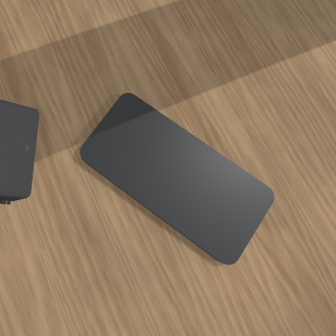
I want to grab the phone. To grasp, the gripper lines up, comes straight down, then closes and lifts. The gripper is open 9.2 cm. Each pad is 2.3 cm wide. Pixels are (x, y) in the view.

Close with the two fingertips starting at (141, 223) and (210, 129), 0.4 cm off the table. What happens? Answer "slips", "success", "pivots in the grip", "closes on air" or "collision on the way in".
success
